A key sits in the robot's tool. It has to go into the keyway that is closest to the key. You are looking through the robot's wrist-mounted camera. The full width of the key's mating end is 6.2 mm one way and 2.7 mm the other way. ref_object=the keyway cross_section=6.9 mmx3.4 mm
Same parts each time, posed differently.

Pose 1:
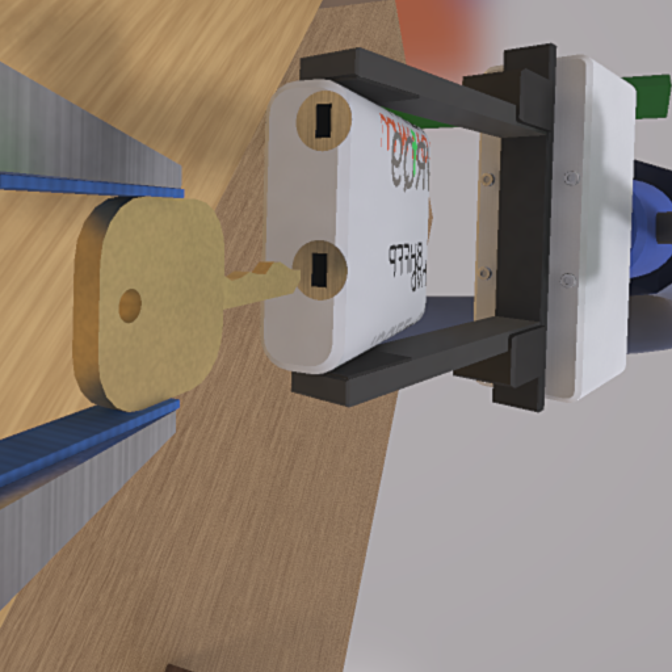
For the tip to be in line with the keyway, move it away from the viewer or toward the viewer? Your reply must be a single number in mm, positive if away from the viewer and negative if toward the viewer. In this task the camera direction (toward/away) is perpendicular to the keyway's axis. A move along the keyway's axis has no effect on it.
0.0
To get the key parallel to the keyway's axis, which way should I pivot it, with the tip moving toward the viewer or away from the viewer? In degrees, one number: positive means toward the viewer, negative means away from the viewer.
0.0
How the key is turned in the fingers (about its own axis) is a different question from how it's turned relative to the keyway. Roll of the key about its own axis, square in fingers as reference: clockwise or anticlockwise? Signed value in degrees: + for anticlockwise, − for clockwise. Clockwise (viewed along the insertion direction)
0.0
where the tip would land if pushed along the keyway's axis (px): (319, 270)

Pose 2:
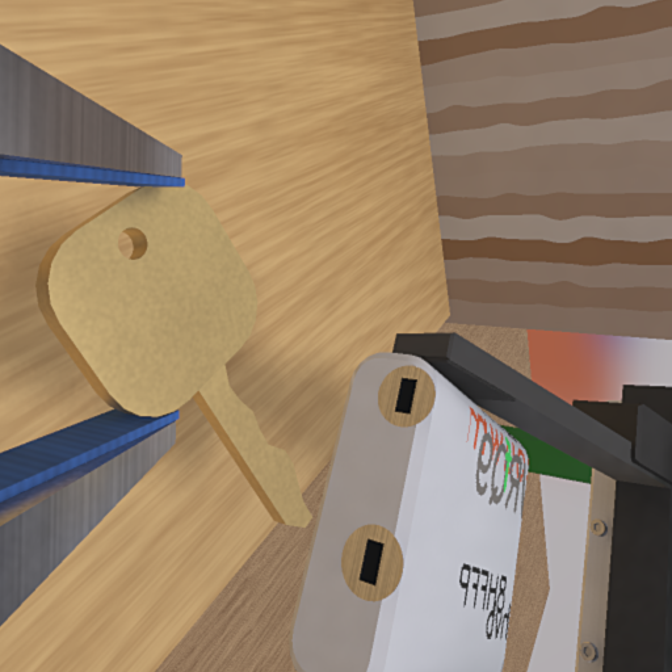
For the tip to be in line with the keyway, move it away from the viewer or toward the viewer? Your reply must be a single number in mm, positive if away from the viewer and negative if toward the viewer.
2.4
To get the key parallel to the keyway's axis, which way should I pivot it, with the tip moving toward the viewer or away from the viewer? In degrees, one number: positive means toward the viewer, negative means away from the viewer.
-12.1
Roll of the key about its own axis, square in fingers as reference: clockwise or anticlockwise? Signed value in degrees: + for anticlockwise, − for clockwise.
17.5
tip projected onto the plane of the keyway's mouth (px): (387, 545)

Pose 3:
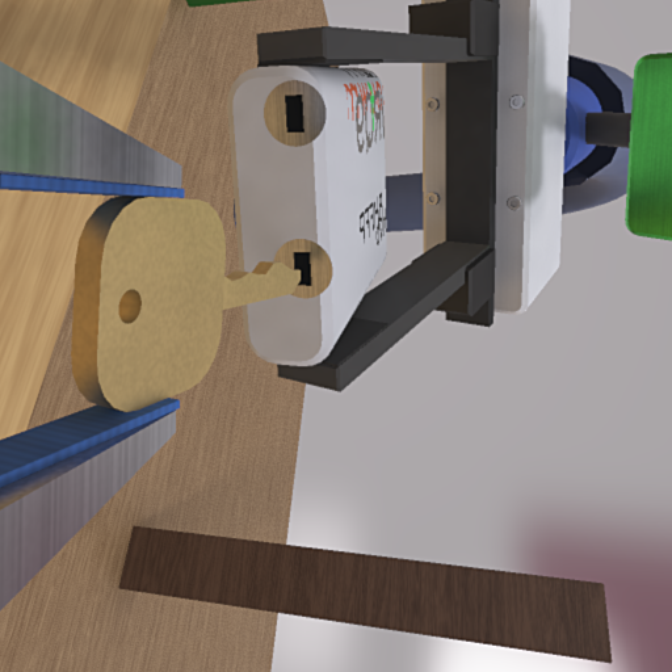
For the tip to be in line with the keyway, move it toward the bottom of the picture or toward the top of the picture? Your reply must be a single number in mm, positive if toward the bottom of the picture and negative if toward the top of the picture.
1.2
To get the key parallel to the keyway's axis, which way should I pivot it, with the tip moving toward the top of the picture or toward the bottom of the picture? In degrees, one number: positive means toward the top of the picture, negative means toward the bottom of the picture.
12.0
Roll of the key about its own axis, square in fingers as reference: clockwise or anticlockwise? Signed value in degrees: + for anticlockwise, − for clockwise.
-1.9
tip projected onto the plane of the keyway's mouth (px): (305, 263)

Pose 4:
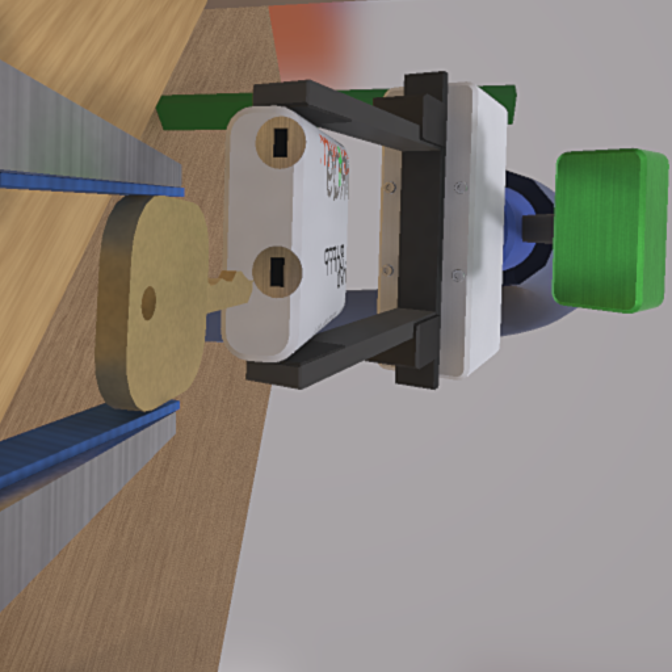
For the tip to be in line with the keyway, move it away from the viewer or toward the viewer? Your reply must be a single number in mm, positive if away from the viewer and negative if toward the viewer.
1.4
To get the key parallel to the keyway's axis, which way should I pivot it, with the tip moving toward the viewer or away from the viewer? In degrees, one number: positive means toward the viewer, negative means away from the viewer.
3.4
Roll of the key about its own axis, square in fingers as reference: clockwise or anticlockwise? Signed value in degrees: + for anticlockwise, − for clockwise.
-0.1
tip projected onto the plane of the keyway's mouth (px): (283, 272)

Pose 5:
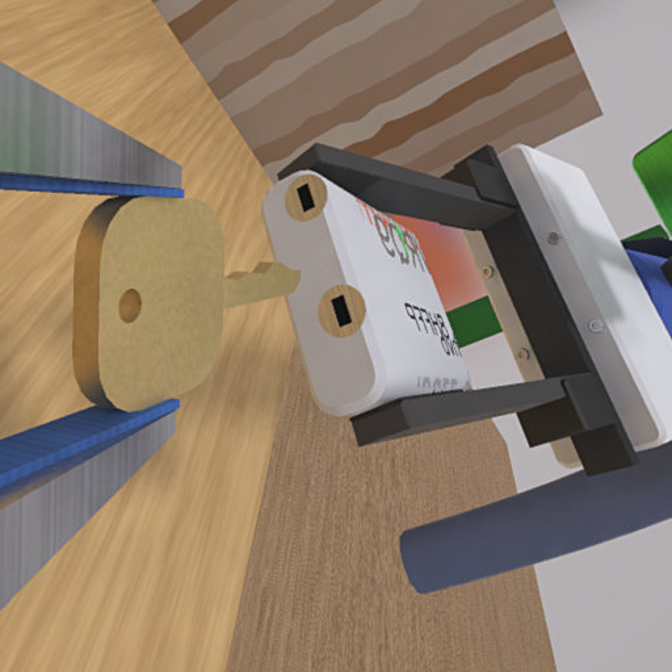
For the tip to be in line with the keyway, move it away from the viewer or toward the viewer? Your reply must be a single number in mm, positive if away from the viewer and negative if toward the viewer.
4.3
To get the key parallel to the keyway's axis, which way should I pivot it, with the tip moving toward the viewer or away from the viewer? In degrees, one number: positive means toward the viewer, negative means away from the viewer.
8.3
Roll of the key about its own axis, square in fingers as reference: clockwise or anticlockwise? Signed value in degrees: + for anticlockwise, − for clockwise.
0.0
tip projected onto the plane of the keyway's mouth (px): (363, 296)

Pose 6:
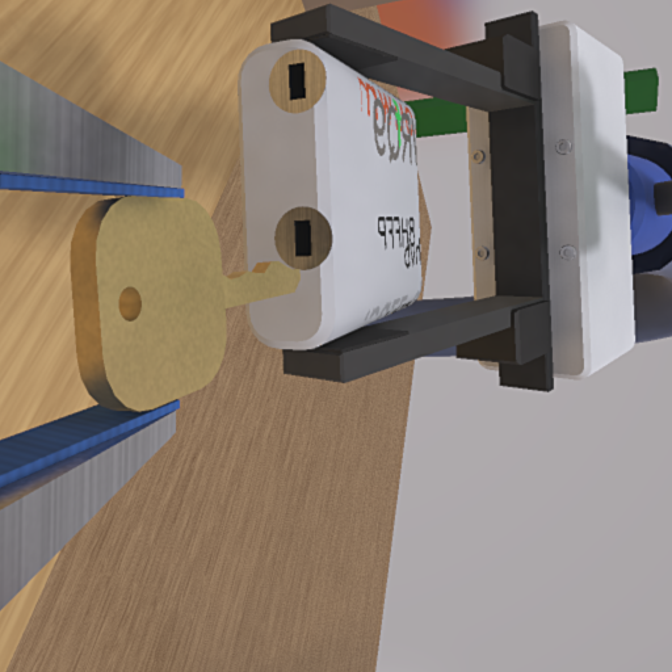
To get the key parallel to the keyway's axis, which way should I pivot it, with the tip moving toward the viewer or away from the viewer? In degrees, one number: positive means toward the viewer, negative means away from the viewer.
0.0
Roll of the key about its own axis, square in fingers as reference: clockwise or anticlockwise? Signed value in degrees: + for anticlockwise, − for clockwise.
7.0
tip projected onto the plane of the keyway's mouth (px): (303, 272)

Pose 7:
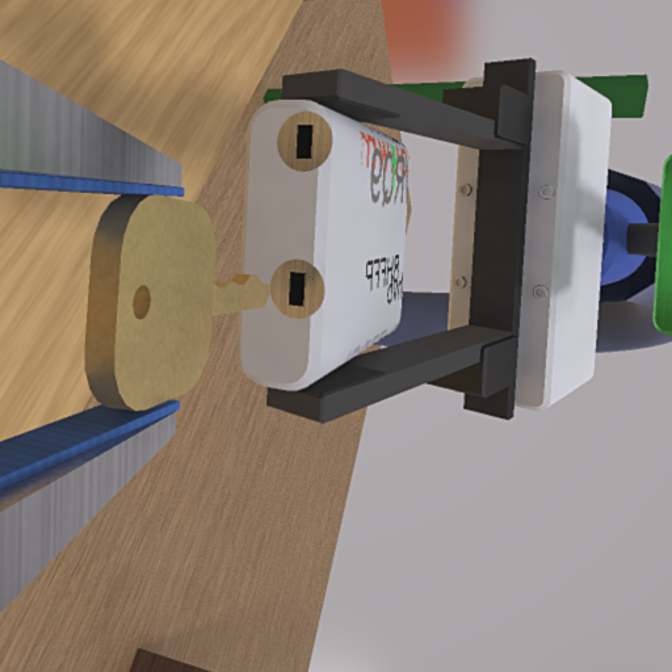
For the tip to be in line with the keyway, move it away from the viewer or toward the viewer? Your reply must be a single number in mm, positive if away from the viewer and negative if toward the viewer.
-1.4
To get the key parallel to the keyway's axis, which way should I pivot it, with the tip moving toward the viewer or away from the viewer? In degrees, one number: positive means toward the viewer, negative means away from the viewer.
8.0
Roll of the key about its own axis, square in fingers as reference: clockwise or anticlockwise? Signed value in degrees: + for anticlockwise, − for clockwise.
-0.2
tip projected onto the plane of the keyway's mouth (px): (289, 283)

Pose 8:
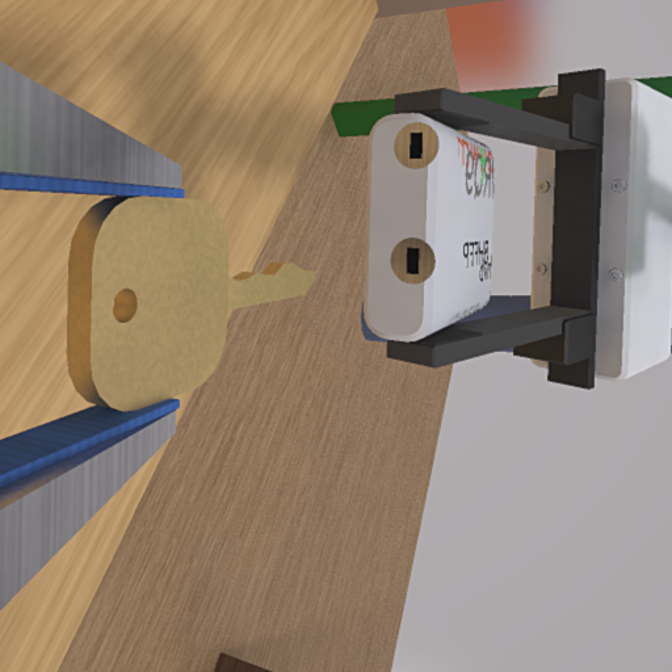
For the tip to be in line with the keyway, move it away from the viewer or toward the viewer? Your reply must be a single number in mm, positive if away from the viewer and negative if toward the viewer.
-0.1
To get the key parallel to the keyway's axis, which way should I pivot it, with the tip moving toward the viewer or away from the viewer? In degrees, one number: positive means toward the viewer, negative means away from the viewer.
0.0
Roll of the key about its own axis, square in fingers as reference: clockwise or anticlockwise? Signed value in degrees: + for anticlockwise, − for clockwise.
0.0
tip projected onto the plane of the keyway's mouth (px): (412, 260)
